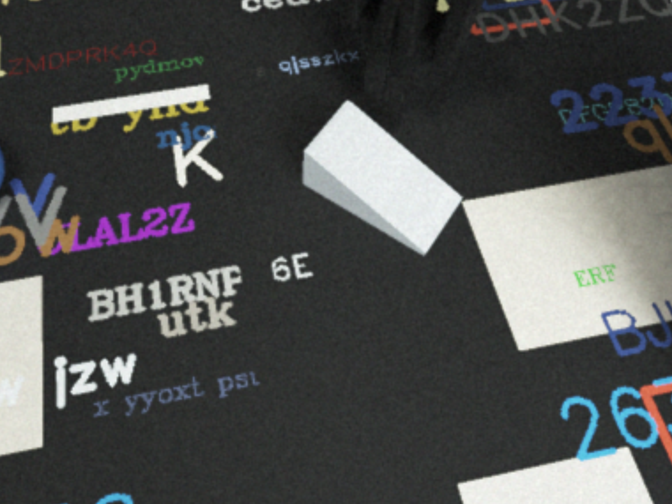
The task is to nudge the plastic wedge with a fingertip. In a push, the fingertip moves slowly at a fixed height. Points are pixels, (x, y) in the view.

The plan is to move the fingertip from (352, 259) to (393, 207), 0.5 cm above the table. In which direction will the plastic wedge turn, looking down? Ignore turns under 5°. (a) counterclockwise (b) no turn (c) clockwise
a
